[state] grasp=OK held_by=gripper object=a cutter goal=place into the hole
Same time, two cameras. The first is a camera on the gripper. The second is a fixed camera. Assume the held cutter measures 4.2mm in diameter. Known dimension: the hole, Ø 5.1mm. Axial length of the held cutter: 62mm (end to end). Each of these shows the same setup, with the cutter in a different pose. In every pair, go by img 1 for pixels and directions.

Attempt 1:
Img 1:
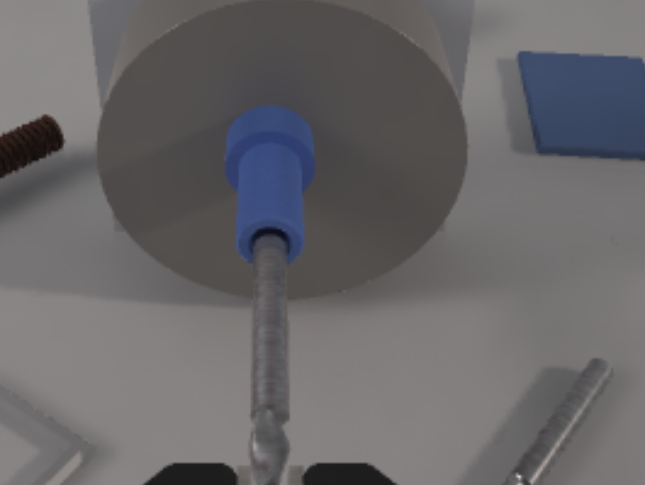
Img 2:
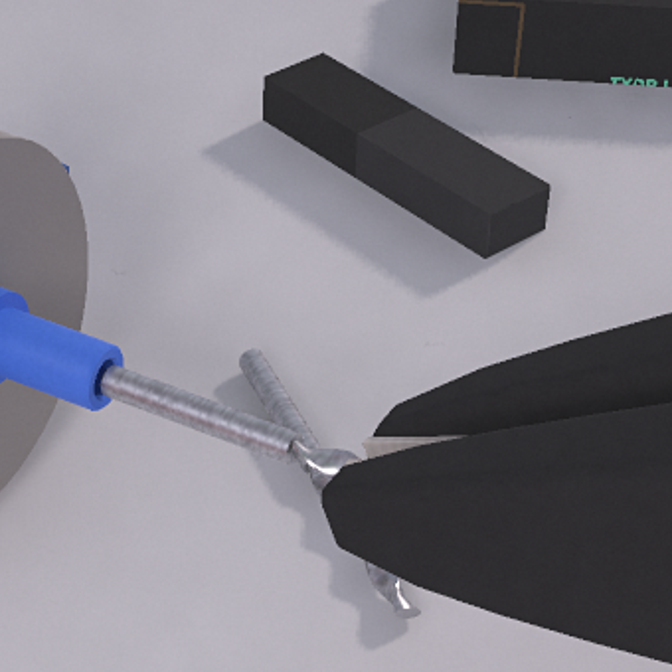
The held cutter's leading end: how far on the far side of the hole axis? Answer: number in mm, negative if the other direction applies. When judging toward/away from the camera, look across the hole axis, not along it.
0.0
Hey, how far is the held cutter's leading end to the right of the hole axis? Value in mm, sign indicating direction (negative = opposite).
0.0

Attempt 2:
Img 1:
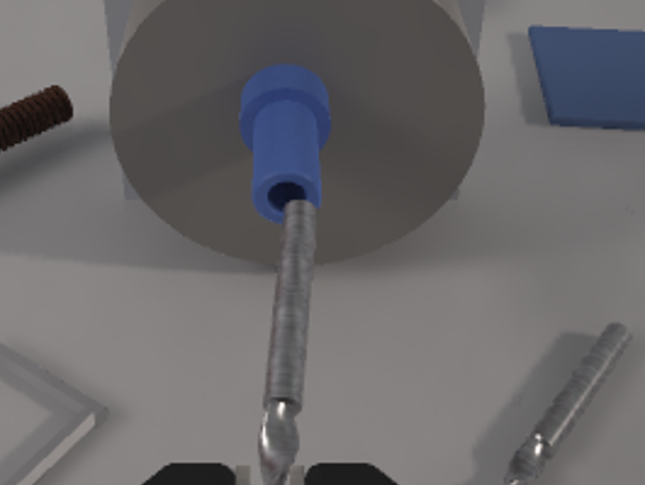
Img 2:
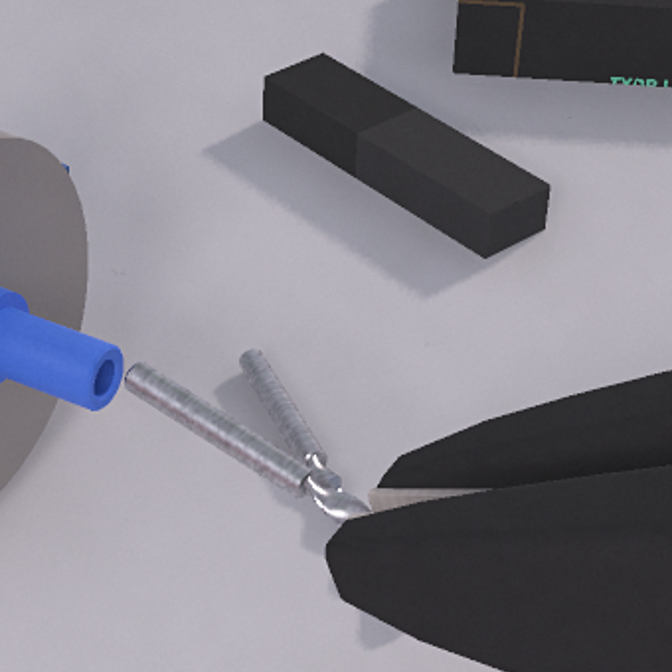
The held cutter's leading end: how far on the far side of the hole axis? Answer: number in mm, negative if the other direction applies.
-0.8
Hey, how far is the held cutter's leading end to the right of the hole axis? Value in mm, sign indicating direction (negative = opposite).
+1.7

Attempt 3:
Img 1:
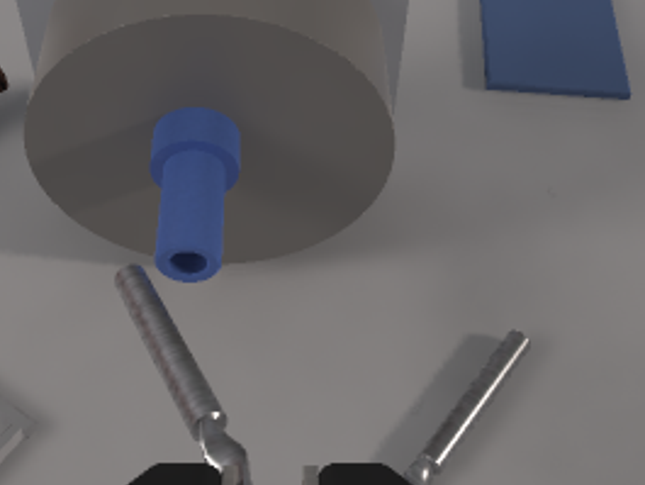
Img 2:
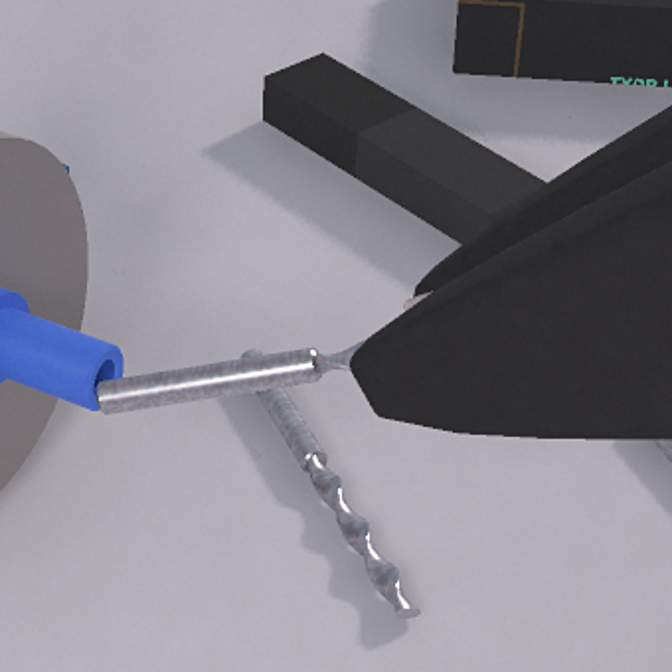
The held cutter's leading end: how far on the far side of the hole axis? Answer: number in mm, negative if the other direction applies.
-2.1
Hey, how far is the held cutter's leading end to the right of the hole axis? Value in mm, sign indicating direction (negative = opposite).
-7.5

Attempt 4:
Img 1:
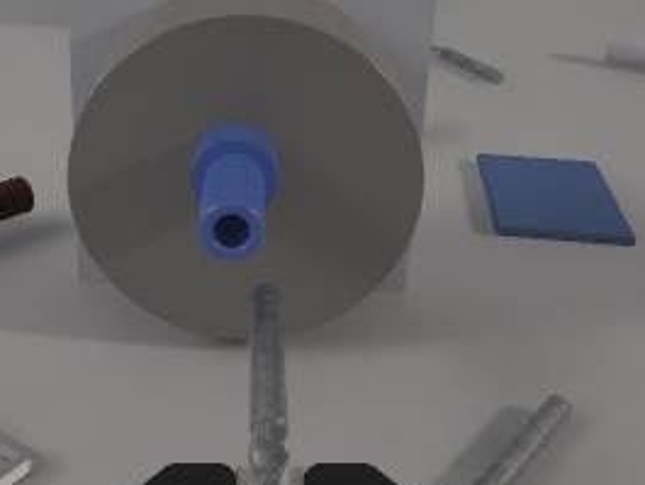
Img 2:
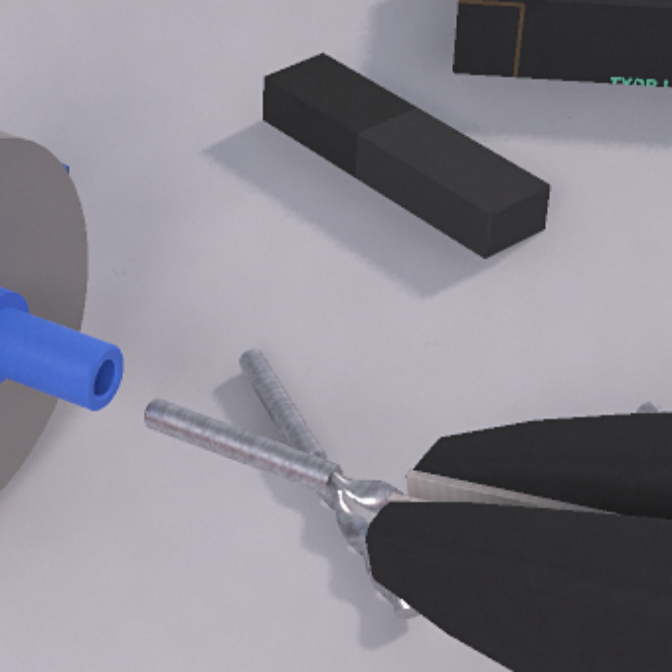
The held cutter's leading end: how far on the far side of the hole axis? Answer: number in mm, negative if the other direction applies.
+7.6
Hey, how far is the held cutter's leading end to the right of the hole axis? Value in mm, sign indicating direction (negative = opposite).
+5.0

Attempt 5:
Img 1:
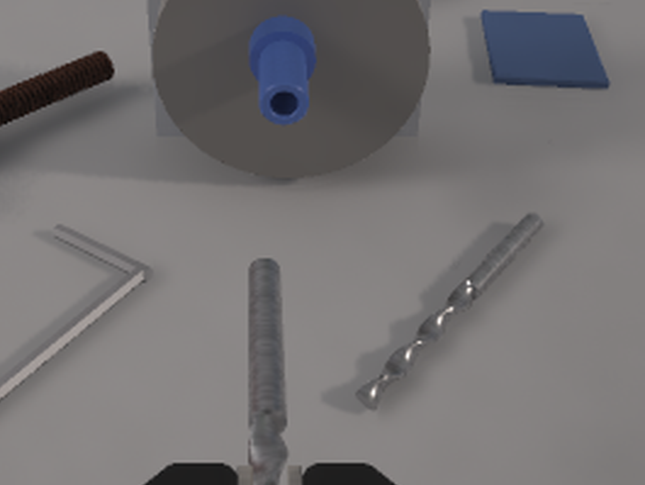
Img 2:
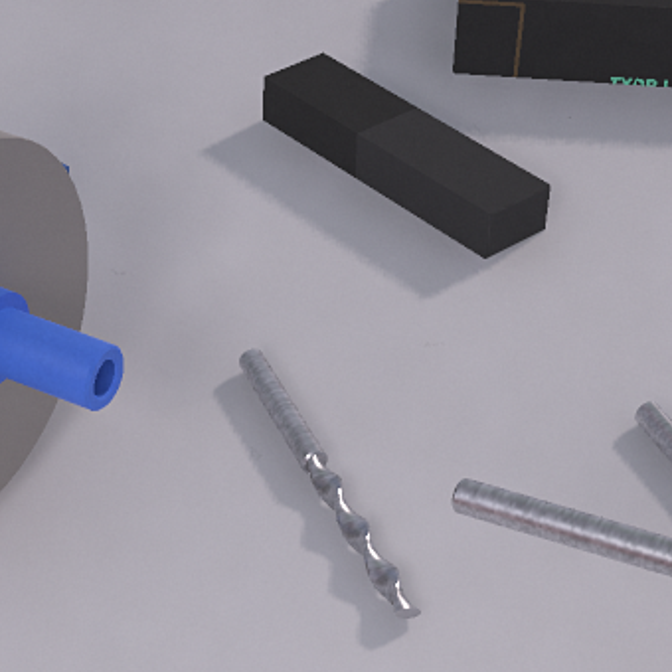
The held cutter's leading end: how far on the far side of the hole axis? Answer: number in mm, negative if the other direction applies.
-5.7
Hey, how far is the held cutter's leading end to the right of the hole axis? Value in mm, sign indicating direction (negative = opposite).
-3.5

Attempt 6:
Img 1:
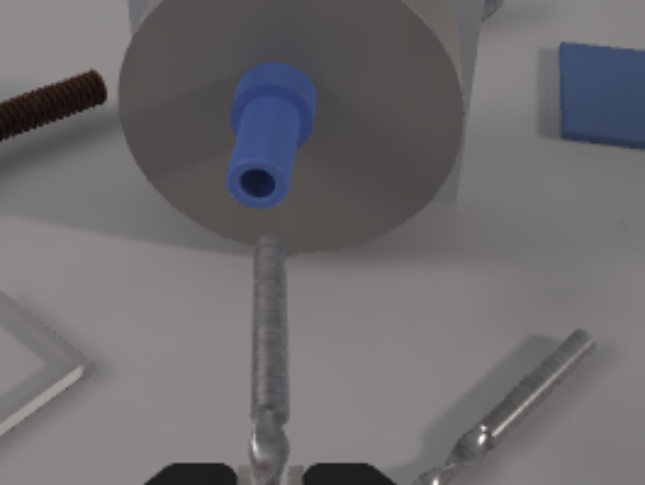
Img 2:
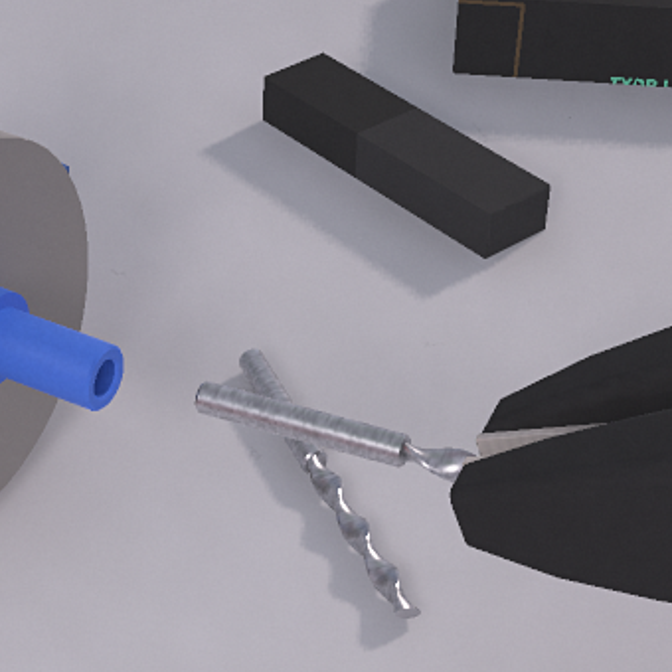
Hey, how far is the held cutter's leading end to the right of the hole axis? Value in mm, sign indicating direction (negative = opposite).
+3.3
